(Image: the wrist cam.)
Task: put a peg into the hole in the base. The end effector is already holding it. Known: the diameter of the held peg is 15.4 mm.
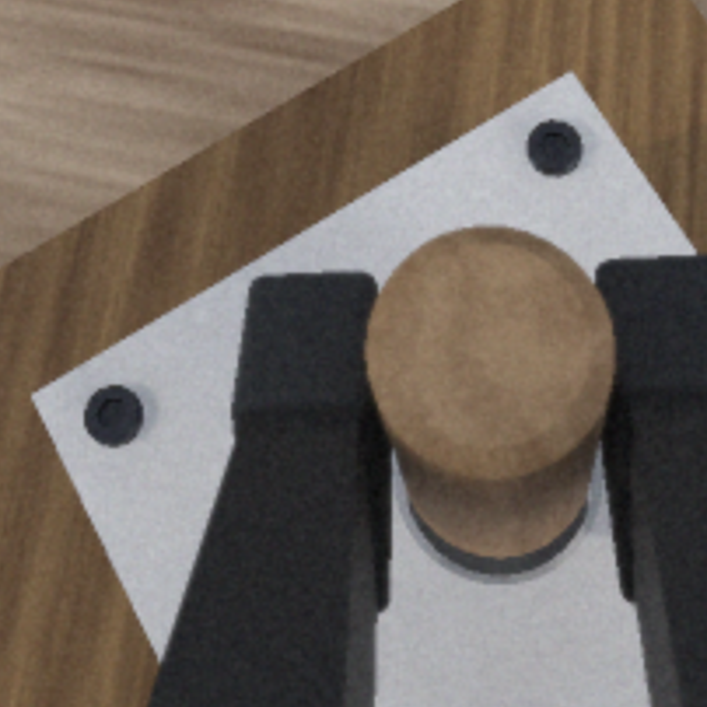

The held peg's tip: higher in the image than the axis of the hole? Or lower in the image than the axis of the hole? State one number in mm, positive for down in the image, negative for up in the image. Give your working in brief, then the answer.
Tip at (496, 457), hole at (497, 471)
Gap along the axis ≈ 6.2 mm
Pushed straight in, it lands at (497, 470)
Its miss has a component of 1.3 px up in the image
Scale that way ≈ 12.57 px/mm
Offset = 1.3 / 12.57 = 0.1 mm
Answer: -0.1
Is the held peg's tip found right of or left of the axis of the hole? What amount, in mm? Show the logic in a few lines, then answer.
Tip at (496, 457), hole at (497, 471)
Gap along the axis ≈ 6.2 mm
Pushed straight in, it lands at (497, 470)
Its miss has a component of 0.0 px left
Scale that way ≈ 11.97 px/mm
Offset = 0.0 / 11.97 = 0.0 mm
Answer: 0.0 mm
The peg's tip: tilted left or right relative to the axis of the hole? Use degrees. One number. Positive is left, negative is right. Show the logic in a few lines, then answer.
Tip at (496, 457)
30 mm back along its center line: (491, 382)
If it were straight, that would be at (492, 382)
The difference has a component of 0.3 px left
At about 15.0 px/mm, that's 0.3 / 15.0 = 0.0 mm
Its back end leans asin(0.0 / 30) = 0° that way
Answer: 0
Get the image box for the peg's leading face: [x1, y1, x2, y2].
[421, 379, 573, 538]
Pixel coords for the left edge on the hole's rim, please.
(402, 472)
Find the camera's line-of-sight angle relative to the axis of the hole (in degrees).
9 degrees
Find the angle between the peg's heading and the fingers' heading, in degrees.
48 degrees
